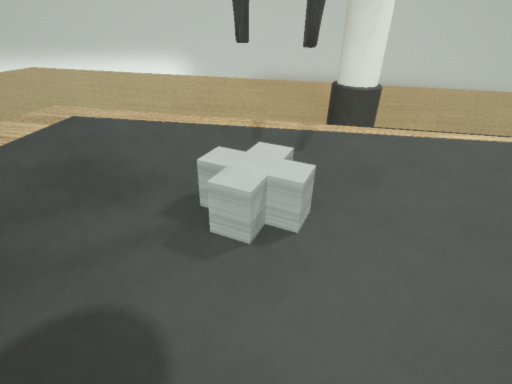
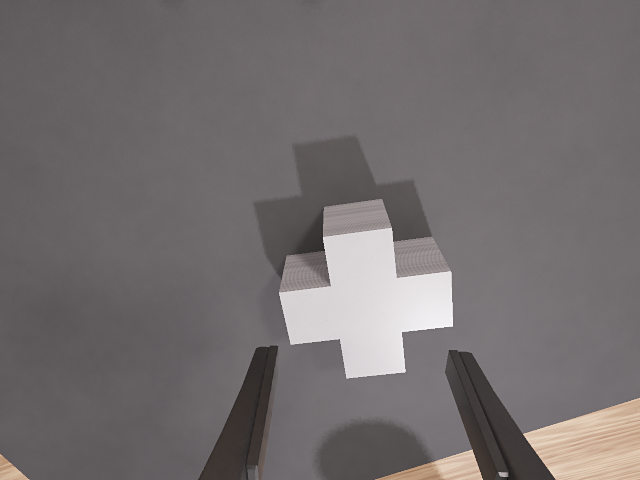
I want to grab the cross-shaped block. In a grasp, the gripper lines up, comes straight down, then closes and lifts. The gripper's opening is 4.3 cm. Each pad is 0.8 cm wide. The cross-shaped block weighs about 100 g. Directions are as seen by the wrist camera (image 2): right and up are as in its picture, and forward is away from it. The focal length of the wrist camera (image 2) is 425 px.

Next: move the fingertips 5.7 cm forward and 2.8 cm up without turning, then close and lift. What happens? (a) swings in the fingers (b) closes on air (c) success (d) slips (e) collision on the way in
b

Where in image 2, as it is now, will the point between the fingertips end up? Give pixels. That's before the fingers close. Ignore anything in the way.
(348, 246)

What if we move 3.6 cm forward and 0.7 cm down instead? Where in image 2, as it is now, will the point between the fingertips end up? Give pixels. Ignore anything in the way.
(351, 348)

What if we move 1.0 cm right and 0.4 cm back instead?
(402, 363)
